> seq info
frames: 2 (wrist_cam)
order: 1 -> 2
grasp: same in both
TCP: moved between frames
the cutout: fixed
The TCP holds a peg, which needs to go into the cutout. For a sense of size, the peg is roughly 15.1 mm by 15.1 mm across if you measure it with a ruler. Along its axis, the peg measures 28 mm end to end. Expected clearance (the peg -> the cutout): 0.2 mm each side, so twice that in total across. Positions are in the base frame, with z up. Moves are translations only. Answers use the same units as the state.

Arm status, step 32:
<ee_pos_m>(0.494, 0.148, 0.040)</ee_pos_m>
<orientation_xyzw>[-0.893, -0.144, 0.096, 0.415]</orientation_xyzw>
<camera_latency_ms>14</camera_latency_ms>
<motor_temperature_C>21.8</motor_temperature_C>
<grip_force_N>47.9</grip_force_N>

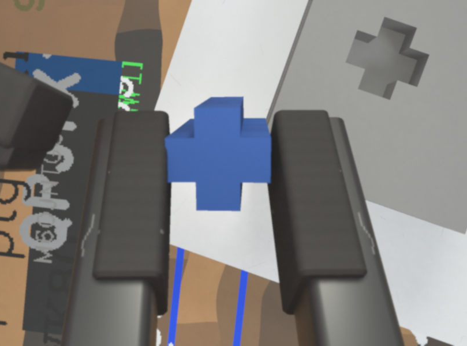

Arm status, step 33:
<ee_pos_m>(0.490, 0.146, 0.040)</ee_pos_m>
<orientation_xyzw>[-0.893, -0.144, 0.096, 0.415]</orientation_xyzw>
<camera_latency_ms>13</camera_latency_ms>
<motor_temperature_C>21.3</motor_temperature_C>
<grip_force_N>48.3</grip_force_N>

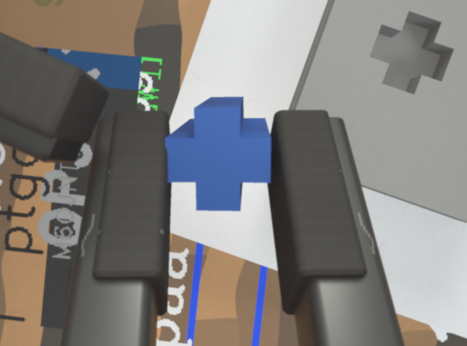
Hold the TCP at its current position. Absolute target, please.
(0.490, 0.146, 0.040)
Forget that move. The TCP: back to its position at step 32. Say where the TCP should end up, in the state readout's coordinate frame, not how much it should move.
(0.494, 0.148, 0.040)
